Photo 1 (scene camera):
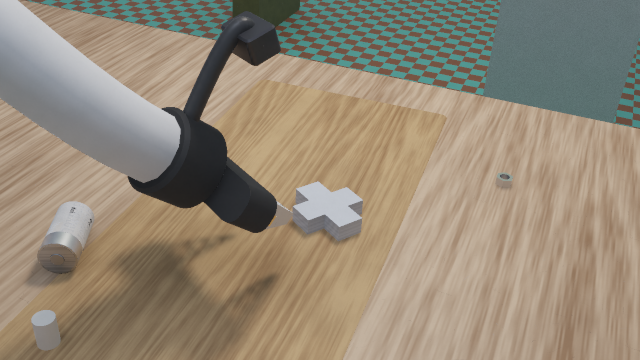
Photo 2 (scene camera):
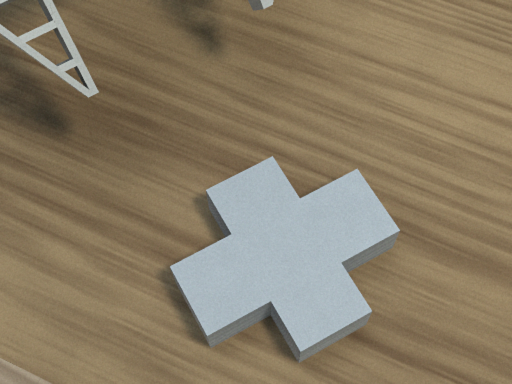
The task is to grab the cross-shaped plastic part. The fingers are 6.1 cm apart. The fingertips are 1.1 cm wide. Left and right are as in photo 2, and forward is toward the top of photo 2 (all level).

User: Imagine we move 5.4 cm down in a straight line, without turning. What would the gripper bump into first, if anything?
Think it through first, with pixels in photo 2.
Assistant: Path of the gripper's tip: (179, 49) to (194, 130)
Height above the table: 4.5 cm to -0.8 cm
After 4.2 cm, a finger hits the table at (260, 75).
Answer: The table
